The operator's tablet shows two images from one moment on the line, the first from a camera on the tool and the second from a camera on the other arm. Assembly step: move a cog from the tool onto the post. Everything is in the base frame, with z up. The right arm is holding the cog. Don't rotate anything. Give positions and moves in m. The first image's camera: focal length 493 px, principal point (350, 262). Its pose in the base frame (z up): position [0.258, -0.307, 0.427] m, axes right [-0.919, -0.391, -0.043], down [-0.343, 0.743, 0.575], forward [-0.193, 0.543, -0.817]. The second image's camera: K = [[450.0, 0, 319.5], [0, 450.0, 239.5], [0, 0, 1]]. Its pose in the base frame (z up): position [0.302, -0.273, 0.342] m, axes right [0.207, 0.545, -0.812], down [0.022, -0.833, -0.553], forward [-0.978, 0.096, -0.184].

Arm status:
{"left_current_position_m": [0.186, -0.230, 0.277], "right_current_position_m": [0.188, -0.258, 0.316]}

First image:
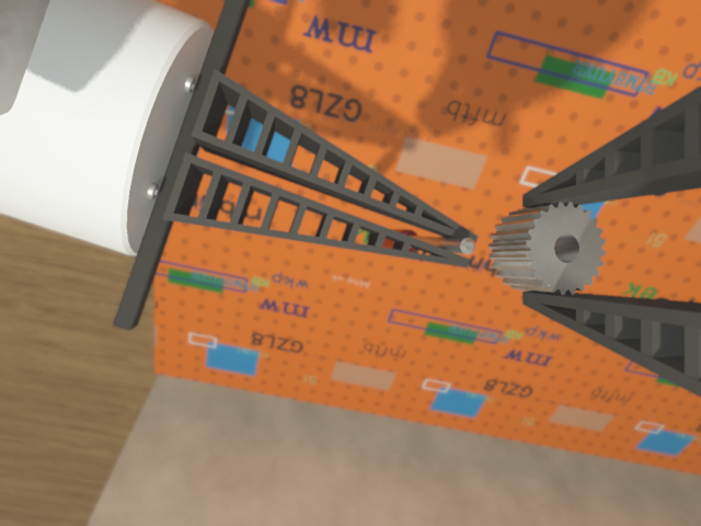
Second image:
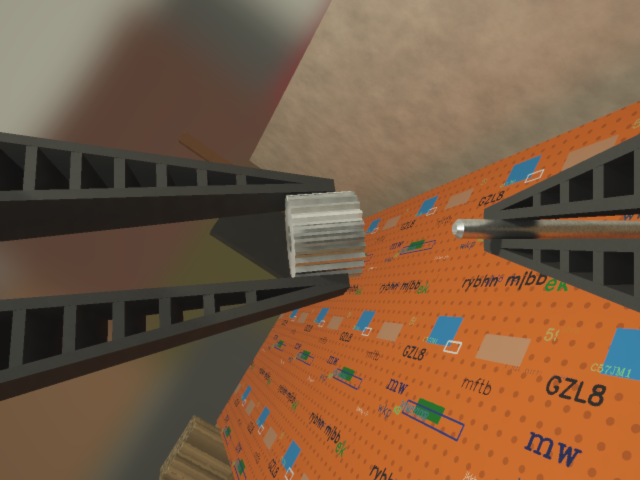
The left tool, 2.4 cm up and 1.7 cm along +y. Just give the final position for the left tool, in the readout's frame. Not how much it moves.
[0.186, -0.213, 0.301]
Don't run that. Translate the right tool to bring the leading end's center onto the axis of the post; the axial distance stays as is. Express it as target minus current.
[0.004, 0.001, 0.001]
